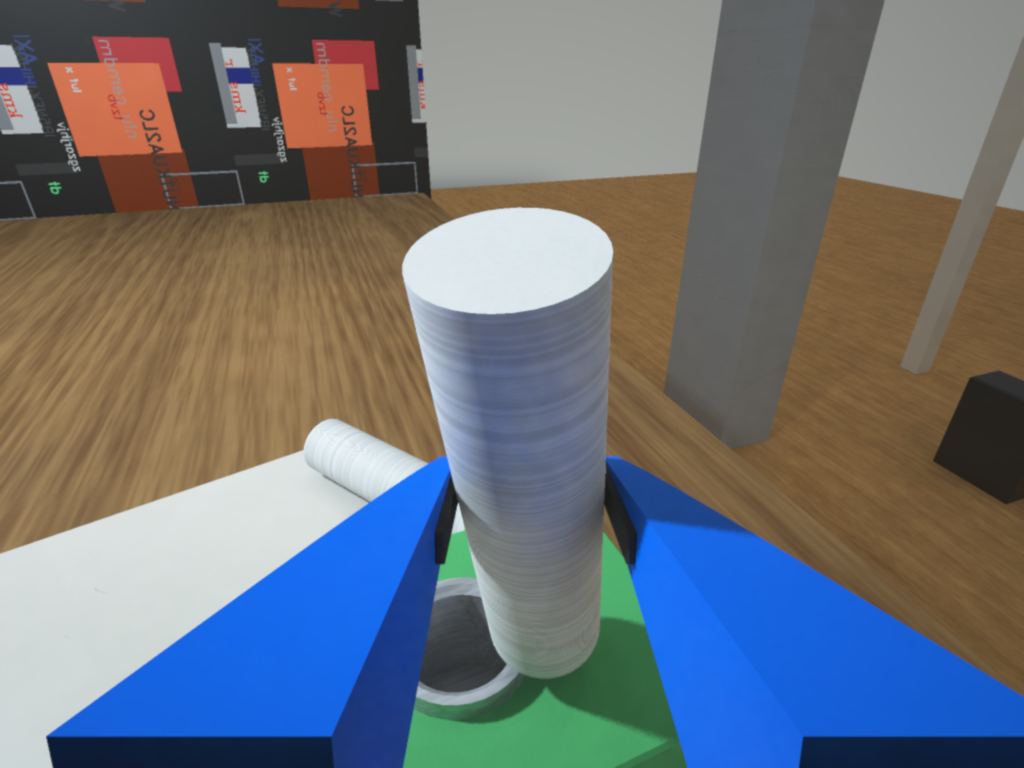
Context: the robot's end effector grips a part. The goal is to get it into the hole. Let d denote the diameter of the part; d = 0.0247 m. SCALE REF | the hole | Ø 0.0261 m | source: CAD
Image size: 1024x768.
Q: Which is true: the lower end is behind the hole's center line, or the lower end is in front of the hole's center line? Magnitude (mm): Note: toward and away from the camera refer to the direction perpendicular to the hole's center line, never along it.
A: 2.3 mm in front
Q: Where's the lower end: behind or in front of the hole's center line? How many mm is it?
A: 2.3 mm in front
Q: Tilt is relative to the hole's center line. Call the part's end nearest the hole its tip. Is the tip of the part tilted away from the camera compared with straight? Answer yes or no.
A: yes
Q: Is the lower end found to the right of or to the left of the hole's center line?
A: right
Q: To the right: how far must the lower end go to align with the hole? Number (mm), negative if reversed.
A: -19.7
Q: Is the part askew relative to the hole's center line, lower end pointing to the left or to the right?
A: right
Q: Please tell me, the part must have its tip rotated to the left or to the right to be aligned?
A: To the left.
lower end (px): (544, 620)
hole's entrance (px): (458, 634)
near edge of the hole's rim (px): (455, 687)
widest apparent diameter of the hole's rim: 113 px
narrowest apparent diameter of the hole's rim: 96 px
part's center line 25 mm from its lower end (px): (538, 560)
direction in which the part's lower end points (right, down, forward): [0.09, 0.75, 0.66]
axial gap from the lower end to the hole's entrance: 6.8 mm
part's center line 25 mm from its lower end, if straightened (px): (547, 538)
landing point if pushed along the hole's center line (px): (543, 640)
